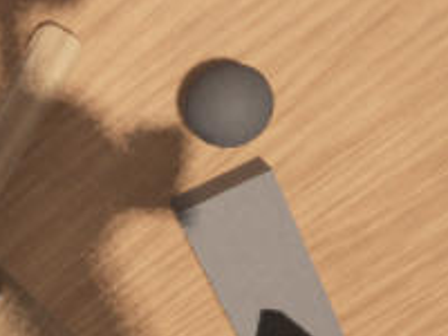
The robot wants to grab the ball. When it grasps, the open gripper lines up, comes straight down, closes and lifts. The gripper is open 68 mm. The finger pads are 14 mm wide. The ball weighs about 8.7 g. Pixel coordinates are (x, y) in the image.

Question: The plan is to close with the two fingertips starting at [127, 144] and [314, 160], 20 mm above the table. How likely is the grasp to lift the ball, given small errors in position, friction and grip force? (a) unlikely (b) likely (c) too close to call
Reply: a
